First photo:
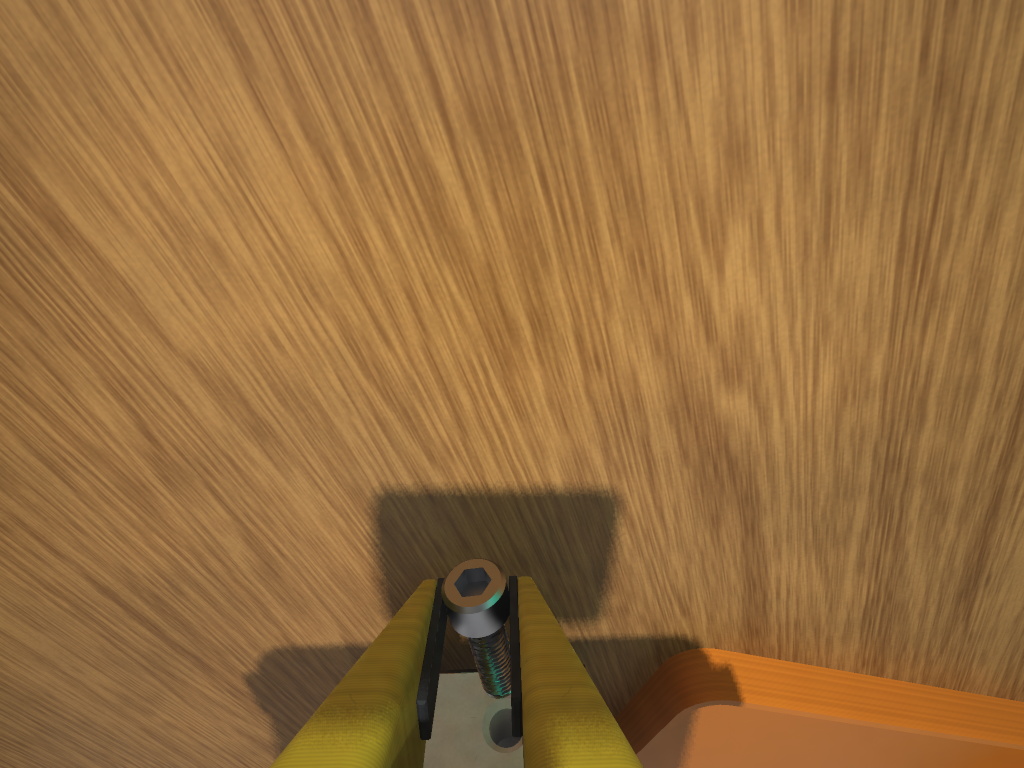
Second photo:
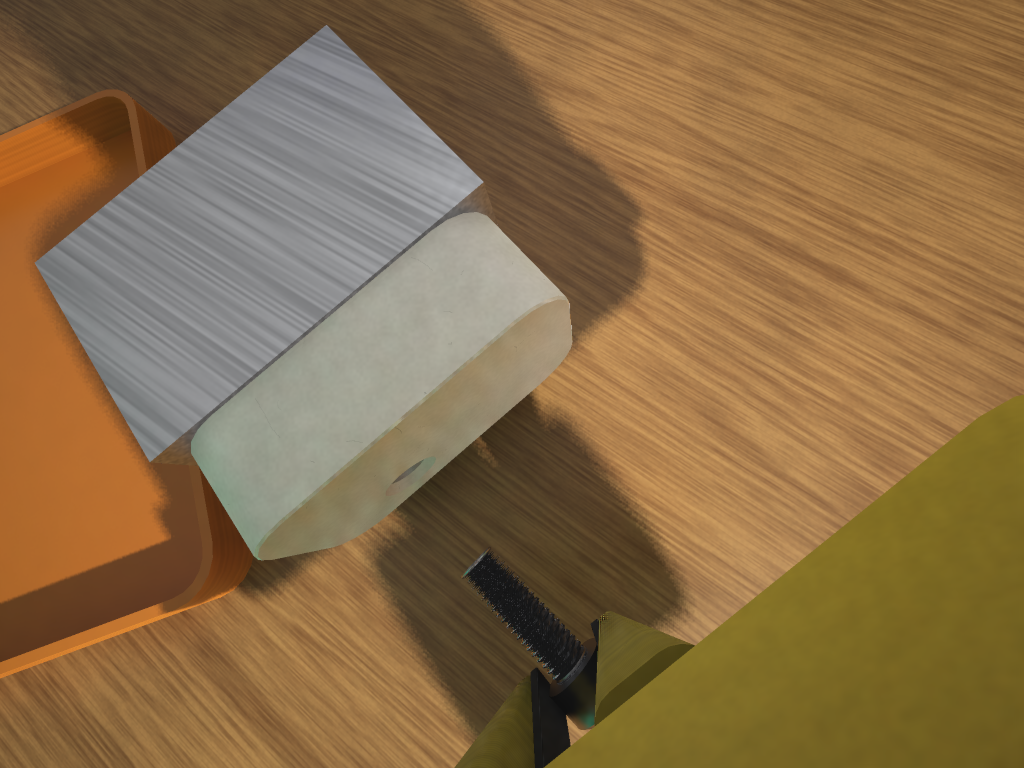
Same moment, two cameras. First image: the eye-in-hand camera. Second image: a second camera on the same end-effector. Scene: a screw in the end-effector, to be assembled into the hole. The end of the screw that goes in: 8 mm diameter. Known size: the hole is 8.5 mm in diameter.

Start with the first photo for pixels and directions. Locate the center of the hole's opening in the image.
x=506, y=724

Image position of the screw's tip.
x=500, y=681

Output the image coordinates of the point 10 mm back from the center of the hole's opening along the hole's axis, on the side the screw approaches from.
x=503, y=704

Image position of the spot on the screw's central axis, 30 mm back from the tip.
x=475, y=590

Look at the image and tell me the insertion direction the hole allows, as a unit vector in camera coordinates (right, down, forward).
[0.06, 0.84, 0.54]

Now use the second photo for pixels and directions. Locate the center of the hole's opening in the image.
x=411, y=476

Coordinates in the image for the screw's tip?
x=475, y=561

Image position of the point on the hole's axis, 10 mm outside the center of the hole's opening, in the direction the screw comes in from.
x=441, y=516

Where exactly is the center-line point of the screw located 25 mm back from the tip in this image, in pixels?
x=573, y=667

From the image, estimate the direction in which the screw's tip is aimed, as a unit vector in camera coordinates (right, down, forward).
[-0.71, -0.68, 0.19]

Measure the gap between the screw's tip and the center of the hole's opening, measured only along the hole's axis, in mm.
20.3 mm

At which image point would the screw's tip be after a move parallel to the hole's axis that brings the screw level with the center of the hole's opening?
x=411, y=476

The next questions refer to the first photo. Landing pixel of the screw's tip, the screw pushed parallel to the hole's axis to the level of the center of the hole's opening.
x=506, y=724

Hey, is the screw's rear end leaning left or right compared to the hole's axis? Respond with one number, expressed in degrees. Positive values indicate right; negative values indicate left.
-4

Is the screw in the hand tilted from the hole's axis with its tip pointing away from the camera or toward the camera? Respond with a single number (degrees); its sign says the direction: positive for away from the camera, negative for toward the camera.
-5

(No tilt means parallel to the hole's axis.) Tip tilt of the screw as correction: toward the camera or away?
As correction, the tip should be tilted 5° away from the camera.
